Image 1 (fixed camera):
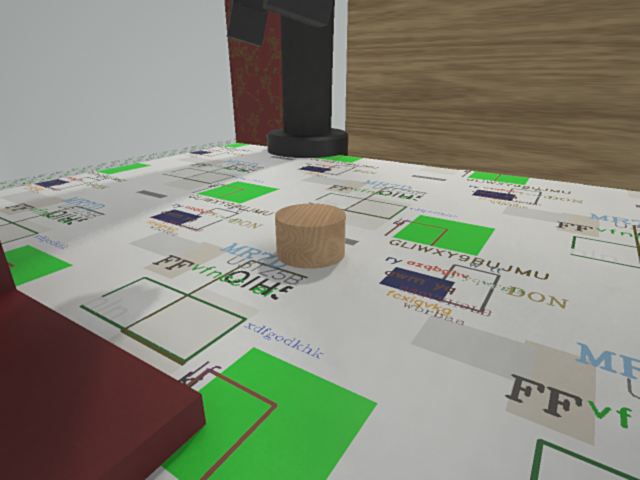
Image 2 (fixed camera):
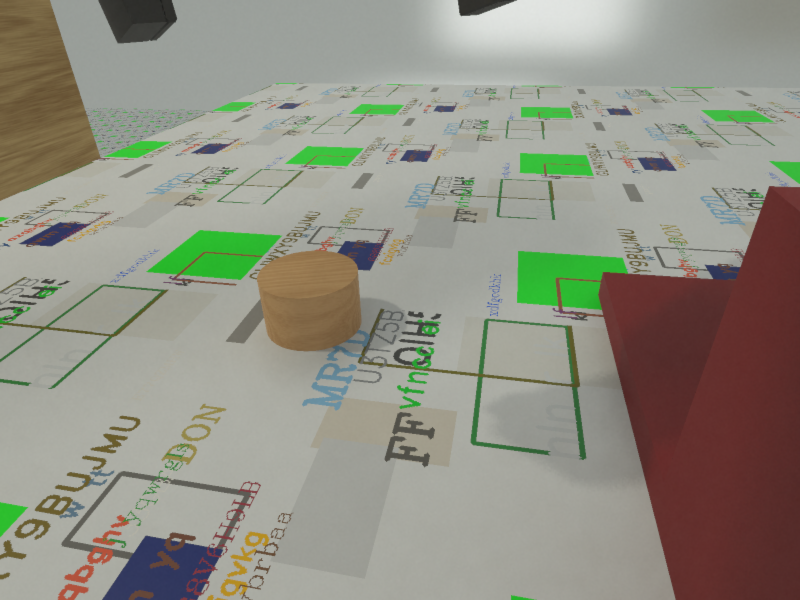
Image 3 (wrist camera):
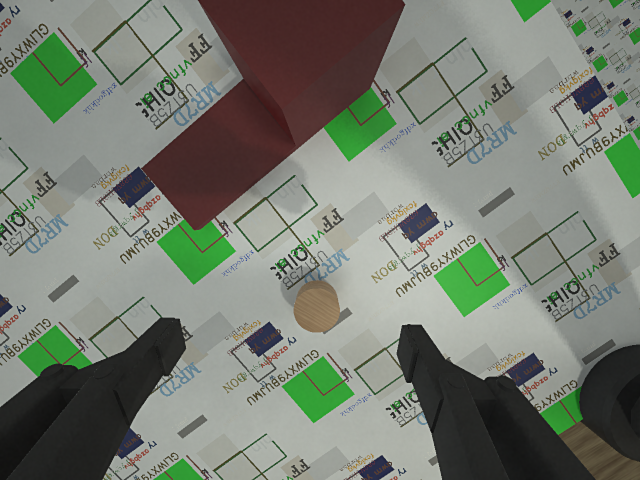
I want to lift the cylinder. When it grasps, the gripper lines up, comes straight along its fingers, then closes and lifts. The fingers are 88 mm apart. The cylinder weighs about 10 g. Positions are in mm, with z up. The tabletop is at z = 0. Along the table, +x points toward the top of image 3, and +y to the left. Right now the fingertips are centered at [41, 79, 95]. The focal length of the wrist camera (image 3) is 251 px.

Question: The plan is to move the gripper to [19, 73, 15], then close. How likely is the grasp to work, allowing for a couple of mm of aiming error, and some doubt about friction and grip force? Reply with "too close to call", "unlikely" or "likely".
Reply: likely

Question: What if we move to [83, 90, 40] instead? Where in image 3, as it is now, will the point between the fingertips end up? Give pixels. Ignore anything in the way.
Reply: [281, 225]

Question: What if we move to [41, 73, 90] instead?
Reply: [307, 330]

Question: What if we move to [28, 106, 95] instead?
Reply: [226, 365]

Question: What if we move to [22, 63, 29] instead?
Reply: [325, 313]
